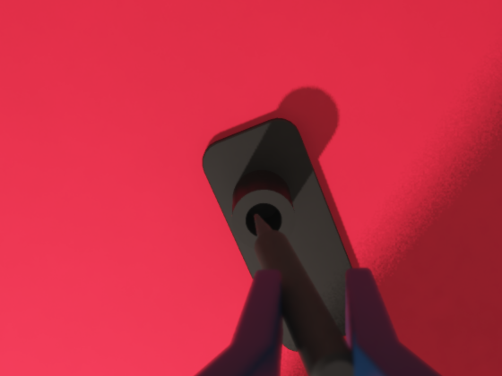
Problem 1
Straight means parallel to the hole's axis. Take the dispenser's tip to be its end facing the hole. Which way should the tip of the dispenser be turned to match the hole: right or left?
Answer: Right
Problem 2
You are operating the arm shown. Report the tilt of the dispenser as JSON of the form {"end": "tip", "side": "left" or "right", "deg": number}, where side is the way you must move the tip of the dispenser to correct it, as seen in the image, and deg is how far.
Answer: {"end": "tip", "side": "right", "deg": 8}
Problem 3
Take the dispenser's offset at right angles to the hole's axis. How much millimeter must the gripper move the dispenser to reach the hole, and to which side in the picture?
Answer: 2.1 mm to the right
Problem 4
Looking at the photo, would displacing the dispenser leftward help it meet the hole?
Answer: No
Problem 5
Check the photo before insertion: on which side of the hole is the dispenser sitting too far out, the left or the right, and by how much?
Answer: The left, 2.1 mm
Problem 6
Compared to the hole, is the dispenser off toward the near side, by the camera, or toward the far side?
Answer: Toward the near side, 20.3 mm.
